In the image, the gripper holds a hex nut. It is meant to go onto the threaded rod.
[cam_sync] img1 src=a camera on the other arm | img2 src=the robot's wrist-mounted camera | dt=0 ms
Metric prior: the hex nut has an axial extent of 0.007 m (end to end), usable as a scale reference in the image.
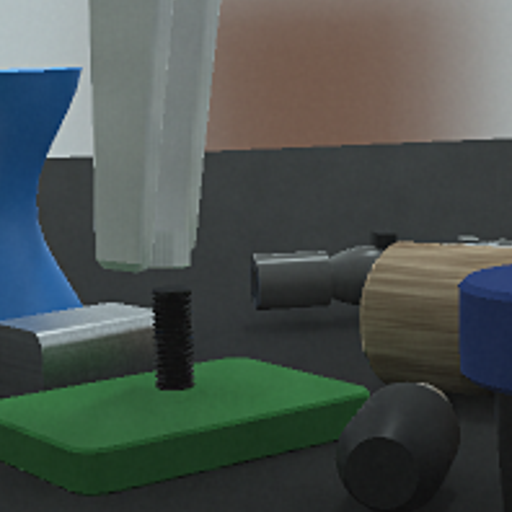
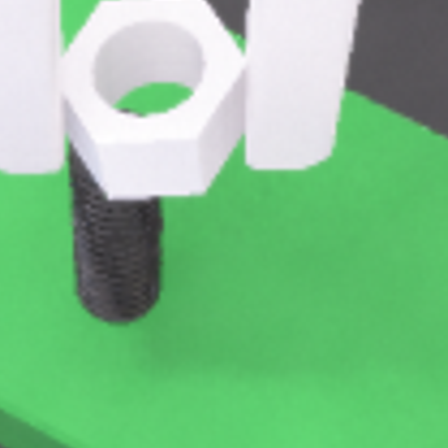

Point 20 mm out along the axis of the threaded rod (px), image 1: [166, 186]
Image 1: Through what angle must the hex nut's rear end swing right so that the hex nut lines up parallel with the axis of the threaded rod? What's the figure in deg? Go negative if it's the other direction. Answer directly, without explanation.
-2.5
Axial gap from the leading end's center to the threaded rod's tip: 4.8 mm
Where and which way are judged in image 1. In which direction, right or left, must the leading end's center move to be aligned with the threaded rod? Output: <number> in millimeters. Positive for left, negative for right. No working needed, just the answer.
-3.4
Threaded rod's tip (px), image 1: [170, 288]
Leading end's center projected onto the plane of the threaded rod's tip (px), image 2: [157, 168]
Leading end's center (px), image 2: [158, 128]
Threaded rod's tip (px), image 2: [115, 146]
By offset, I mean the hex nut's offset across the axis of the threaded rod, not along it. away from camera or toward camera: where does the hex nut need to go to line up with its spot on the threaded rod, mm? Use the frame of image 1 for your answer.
away from camera, 2.2 mm
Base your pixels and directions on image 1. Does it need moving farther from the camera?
Yes.
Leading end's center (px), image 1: [152, 266]
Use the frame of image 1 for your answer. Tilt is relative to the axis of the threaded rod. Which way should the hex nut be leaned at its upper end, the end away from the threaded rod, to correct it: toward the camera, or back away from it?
Toward the camera
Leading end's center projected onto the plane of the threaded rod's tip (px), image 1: [153, 291]
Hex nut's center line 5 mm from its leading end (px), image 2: [151, 84]
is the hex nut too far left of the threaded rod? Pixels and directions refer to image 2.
no
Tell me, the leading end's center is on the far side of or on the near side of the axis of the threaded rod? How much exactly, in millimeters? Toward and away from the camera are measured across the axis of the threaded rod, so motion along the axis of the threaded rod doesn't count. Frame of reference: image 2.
Near side, 2.2 mm
